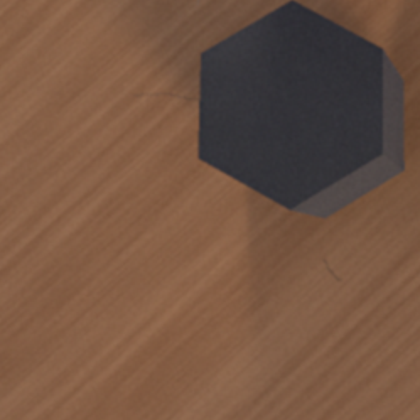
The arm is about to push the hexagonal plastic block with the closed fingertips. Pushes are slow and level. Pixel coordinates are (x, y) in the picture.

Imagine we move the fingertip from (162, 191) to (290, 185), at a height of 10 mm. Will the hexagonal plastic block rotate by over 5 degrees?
Yes.
